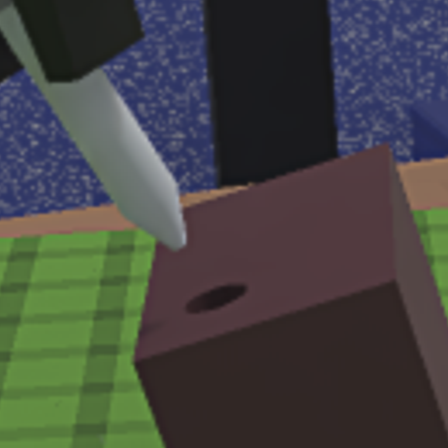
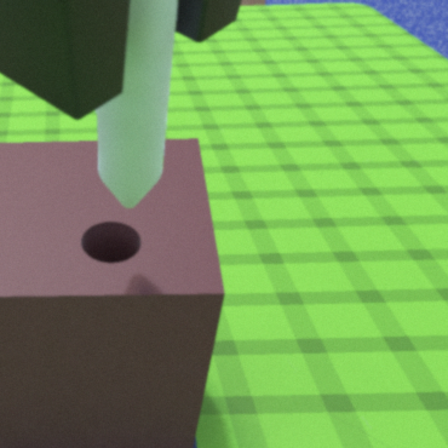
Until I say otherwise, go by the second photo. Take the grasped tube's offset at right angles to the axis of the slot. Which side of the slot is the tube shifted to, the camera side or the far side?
The camera side, 1.6 mm.
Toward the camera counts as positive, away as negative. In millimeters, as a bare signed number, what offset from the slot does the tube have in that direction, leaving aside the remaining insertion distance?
1.6
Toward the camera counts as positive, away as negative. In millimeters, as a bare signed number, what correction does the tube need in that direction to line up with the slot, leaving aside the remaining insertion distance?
-1.6
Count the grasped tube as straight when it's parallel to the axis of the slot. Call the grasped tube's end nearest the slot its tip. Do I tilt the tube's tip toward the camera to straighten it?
Yes.
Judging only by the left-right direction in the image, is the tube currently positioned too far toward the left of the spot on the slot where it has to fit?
No
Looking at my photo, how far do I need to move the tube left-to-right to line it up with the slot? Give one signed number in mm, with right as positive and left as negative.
-2.3 mm
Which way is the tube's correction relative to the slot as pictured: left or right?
Left
